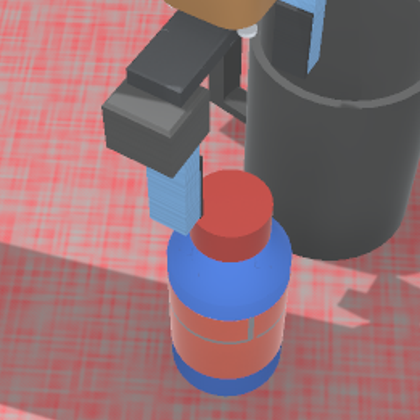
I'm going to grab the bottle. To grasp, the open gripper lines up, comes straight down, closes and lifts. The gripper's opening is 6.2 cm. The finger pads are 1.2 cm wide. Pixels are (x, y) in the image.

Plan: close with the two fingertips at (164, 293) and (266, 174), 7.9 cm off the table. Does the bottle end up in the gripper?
Yes
